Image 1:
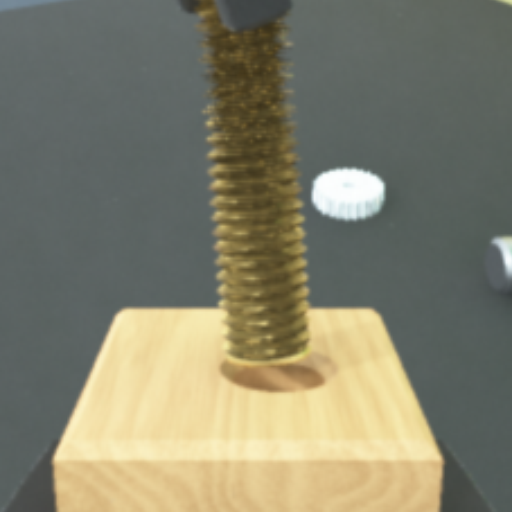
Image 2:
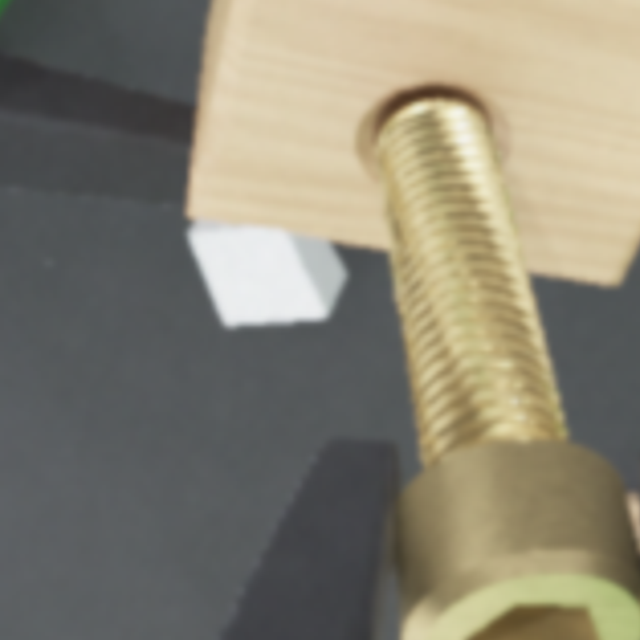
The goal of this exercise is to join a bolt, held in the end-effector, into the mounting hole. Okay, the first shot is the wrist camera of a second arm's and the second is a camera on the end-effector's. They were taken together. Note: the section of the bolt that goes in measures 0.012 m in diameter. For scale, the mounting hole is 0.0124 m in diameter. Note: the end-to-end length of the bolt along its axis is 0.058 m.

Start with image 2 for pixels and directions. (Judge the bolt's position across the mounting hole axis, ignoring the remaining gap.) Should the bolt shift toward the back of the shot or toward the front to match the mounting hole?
Toward the back
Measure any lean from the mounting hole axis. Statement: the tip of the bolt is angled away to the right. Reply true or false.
false
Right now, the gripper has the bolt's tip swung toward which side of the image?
Left
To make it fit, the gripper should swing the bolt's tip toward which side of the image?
Right
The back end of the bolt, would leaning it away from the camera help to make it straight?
Yes
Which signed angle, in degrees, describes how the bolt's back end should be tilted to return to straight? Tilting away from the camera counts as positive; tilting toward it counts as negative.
+3°
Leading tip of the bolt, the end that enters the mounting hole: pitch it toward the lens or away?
Toward the lens
